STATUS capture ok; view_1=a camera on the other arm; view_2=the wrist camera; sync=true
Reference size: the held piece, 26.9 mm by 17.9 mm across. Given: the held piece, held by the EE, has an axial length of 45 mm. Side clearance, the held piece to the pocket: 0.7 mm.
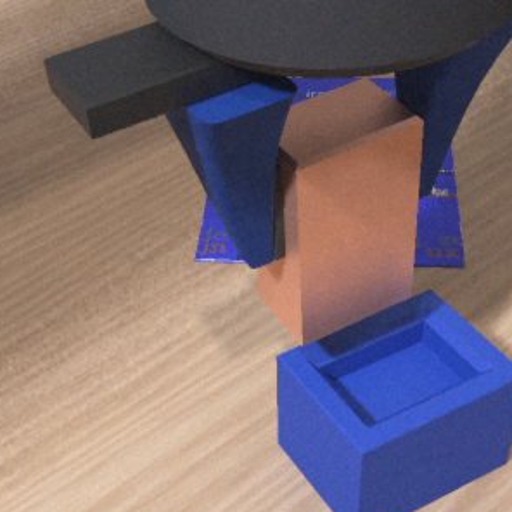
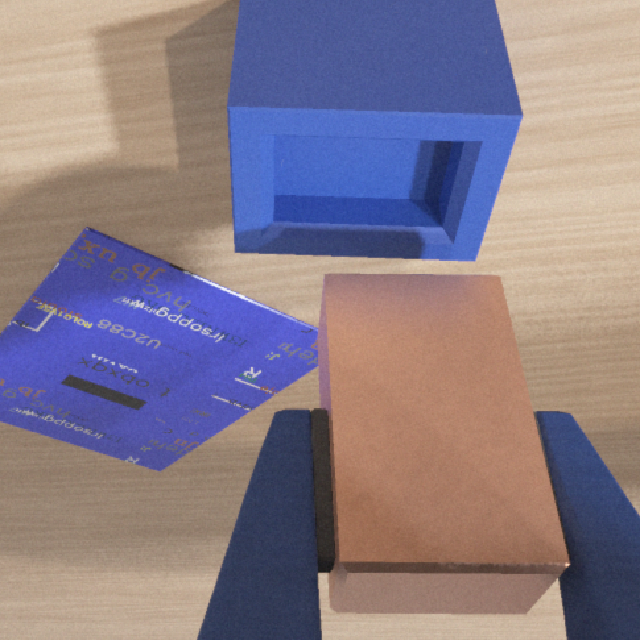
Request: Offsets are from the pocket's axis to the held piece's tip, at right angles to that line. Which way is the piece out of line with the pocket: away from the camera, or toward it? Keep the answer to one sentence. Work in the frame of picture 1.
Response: It is out of line away from the camera.
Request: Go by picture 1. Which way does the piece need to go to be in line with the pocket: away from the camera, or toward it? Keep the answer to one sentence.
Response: It needs to go toward the camera.
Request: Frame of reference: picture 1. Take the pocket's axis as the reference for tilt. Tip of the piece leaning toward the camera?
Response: No
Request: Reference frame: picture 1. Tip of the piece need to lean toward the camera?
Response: Yes
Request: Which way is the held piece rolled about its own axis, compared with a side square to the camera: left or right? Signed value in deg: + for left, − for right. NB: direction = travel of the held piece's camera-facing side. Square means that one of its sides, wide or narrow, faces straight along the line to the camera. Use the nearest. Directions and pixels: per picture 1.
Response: -33
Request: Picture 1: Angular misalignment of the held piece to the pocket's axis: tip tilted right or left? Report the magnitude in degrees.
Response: 2° right
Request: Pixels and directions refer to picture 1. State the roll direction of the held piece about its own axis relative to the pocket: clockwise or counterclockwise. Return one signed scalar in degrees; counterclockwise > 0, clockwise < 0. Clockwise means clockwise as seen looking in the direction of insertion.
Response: -1
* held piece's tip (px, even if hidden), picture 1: [334, 299]
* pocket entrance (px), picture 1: [399, 363]
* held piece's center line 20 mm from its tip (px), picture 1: [334, 226]
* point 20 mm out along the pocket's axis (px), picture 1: [406, 292]
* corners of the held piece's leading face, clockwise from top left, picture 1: [265, 300], [362, 257], [404, 299], [304, 345]
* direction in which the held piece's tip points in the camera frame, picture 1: [0.08, 0.70, 0.71]
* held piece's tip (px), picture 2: [403, 304]
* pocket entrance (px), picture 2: [363, 193]
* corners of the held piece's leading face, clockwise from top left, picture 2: [329, 273], [491, 274], [470, 333], [322, 332]
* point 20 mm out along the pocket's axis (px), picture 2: [367, 295]
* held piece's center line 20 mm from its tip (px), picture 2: [418, 415]
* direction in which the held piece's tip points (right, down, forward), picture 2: [0.00, -0.76, 0.65]
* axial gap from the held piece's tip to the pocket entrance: 11 mm
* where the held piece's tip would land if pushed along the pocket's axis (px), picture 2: [399, 252]
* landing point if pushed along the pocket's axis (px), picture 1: [333, 337]
